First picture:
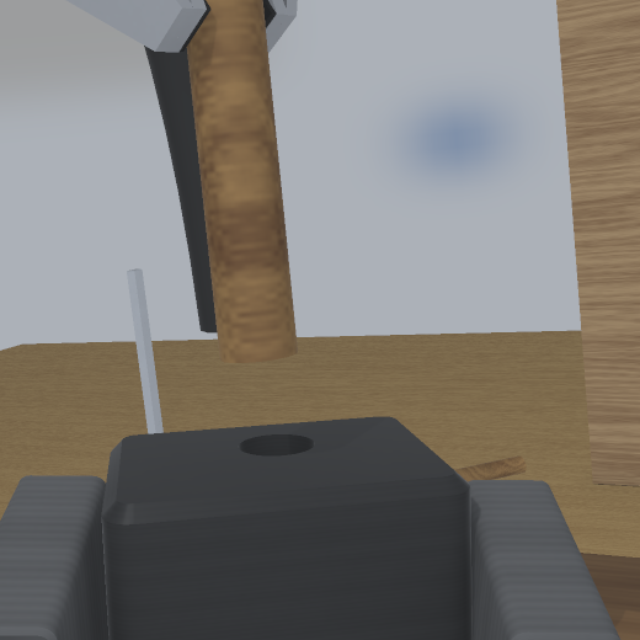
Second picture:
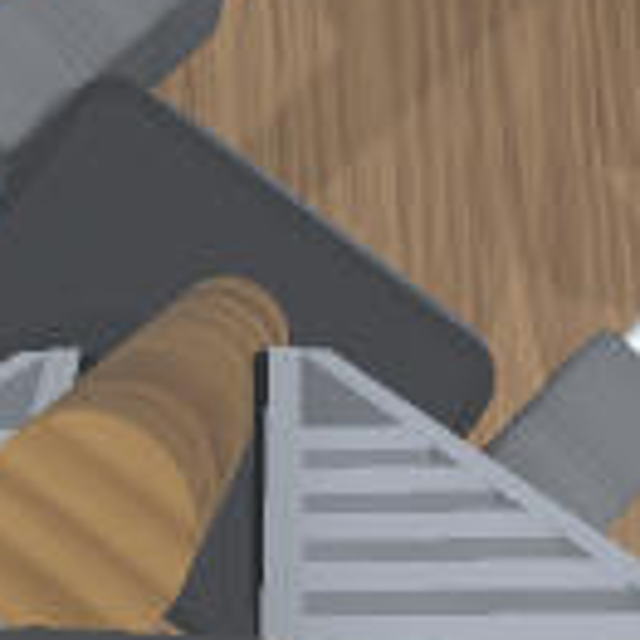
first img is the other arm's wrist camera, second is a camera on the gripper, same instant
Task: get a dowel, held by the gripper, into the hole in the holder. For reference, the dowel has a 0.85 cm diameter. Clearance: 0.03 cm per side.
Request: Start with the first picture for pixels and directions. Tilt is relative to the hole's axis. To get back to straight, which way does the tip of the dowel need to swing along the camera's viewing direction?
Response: Away from the camera
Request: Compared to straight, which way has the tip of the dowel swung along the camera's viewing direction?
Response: Toward the camera
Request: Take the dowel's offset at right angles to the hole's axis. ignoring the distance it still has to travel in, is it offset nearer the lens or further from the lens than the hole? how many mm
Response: nearer the lens, 8 mm
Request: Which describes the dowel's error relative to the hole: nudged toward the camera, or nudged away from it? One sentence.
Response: It's nudged toward the camera.
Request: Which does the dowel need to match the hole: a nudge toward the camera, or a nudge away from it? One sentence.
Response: It needs a nudge away from the camera.
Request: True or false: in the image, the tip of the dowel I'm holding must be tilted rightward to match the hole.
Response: False
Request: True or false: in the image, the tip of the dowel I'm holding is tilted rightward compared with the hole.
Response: True
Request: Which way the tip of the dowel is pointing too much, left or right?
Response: It points too much to the right.
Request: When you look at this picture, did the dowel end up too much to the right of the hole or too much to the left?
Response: left
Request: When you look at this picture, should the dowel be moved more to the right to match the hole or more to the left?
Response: right
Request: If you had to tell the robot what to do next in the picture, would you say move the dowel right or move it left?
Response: I'd say move it right.
